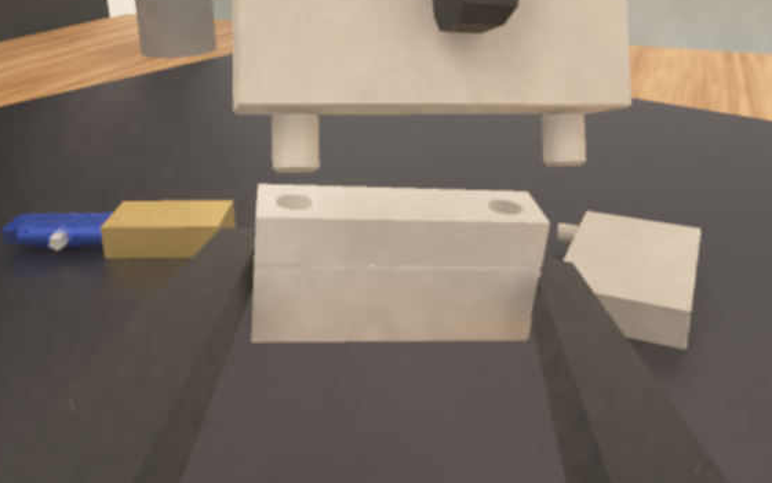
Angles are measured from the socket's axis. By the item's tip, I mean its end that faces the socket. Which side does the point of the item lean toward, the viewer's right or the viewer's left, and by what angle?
The viewer's right, 8°

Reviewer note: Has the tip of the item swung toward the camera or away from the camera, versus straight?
The tip has swung 23° toward the camera.

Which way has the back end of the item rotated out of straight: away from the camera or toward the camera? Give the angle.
Away from the camera, 23°

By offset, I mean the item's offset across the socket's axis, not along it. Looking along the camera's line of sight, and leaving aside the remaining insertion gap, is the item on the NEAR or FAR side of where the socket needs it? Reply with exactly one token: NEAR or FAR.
NEAR

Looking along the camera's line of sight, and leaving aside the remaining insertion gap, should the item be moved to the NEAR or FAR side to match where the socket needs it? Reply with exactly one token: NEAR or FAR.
FAR

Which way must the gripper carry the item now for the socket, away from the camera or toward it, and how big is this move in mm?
Away from the camera, 26 mm.

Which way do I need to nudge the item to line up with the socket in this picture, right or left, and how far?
Left, 4 mm
